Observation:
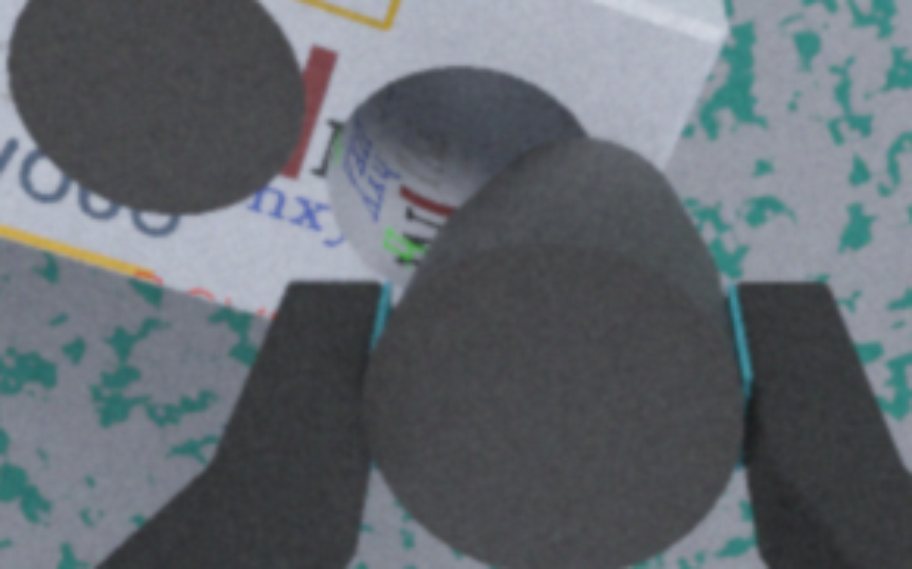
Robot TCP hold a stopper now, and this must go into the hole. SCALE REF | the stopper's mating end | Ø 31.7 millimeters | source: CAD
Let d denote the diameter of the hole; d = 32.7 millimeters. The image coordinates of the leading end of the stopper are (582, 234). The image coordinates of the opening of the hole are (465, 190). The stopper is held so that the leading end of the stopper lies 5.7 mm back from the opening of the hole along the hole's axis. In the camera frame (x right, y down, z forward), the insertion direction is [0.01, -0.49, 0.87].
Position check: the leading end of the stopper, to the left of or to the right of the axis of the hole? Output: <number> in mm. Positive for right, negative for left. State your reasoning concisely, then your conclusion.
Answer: Leading end at (582, 234), hole at (465, 190)
Gap along the axis ≈ 5.7 mm
Pushed straight in, it lands at (582, 208)
Its miss has a component of 118.0 px right
Scale that way ≈ 8.47 px/mm
Offset = 118.0 / 8.47 = 13.9 mm
So: 13.9
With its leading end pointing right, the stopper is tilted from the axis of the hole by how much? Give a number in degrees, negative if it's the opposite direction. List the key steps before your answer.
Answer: Leading end at (582, 234)
30 mm back along its center line: (561, 359)
If it were straight, that would be at (581, 403)
The difference has a component of 23.8 px left
At about 10.45 px/mm, that's 23.8 / 10.45 = 2.3 mm
Its rear end leans asin(2.3 / 30) = 4° that way, so its leading end points right
So: 4
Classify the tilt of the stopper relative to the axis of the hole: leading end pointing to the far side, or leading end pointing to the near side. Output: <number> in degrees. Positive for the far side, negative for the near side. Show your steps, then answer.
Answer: If it were straight, the stopper would be seen about 33° from end-on
It's seen about 24° from end-on
Its rear end leans 33 - 24 = 9° to the near side, so its leading end points to the far side
So: 9
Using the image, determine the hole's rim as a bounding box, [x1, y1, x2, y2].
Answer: [327, 65, 604, 303]
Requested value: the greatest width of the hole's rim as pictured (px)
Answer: 277 px
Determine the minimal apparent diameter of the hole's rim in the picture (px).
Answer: 236 px
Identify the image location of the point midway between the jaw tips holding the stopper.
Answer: (559, 327)
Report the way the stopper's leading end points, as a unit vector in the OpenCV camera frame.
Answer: [0.07, -0.33, 0.94]
